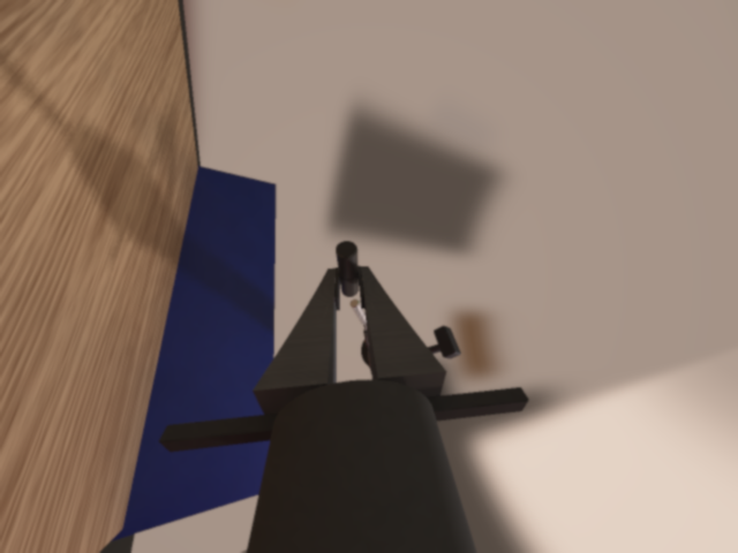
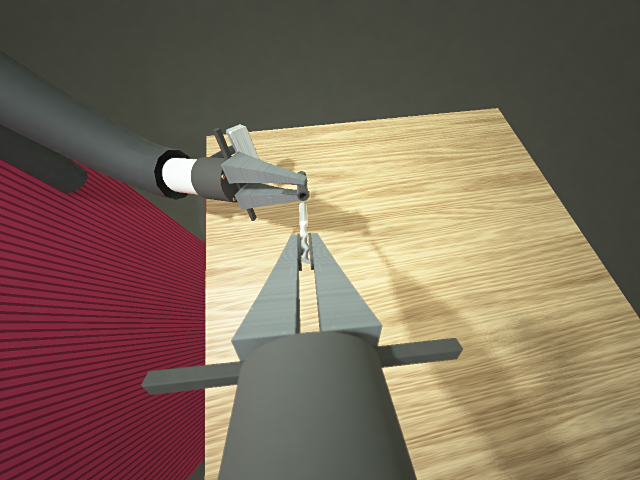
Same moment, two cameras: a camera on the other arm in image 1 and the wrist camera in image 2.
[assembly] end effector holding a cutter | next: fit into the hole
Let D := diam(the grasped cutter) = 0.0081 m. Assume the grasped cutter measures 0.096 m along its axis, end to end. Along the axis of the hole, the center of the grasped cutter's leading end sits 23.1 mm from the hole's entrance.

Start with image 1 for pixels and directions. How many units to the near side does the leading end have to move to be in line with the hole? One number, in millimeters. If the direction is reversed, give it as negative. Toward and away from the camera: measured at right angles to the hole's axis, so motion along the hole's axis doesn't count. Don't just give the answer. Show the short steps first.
Image 1: leading end at (354, 302), hole at (349, 289)
Image 2: leading end at (302, 205), hole at (303, 196)
Let g be the gap along the axis, d the offset away from image 1's camera, and s the offset to the right in image 1
s ≈ 2.9 mm
In image 1 it looks 11.6 mm out along the axis: 0.48 g - 0.88 d + 0.01 s = 11.6
In image 2 it looks -0.9 mm across the axis (right is positive): 1.0 d - 0.09 s = -0.9
Solving: g = 22.9 mm, d = -0.6 mm
=> -0.6
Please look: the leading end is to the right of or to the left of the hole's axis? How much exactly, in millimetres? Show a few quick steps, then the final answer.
Leading end at (354, 302), hole at (349, 289)
Gap along the axis ≈ 23.1 mm
Pushed straight in, it lands at (353, 289)
Its miss has a component of 3.9 px right
Scale that way ≈ 1.32 px/mm
Offset = 3.9 / 1.32 = 3.0 mm
=> 3.0 mm right
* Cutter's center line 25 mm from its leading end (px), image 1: (360, 313)
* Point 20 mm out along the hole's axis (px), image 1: (350, 300)
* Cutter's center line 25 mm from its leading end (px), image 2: (303, 216)
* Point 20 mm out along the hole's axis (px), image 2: (303, 206)
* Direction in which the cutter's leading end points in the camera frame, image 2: [-0.10, -0.55, 0.83]
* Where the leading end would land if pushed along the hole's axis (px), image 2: (302, 194)
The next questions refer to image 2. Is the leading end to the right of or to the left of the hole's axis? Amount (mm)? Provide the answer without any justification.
0.9 mm left
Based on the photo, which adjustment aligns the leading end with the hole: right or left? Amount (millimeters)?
0.9 mm right
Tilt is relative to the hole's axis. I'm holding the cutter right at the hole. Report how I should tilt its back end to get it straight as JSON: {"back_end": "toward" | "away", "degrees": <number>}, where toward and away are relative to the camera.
{"back_end": "away", "degrees": 11}
